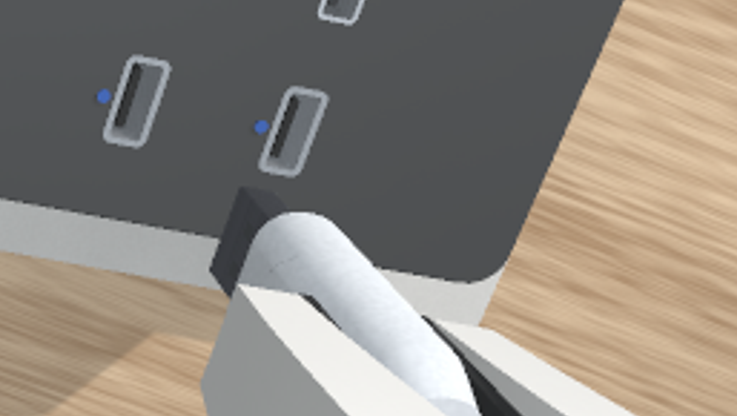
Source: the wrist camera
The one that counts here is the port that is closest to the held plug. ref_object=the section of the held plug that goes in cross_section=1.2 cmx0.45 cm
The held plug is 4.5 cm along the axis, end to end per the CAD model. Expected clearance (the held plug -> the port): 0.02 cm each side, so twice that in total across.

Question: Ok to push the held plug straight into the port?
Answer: Yes. It's lined up and straight, so push it straight in.
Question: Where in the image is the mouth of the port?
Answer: (136, 102)
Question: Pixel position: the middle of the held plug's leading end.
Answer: (240, 231)
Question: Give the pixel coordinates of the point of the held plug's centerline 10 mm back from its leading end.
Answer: (273, 272)
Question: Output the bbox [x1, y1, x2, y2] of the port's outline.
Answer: [108, 61, 164, 141]
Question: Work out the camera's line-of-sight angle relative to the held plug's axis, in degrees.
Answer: 35°
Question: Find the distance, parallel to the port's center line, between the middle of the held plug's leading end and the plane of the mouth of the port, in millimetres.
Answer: 40.6 mm
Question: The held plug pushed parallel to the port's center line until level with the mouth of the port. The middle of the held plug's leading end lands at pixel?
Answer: (136, 101)
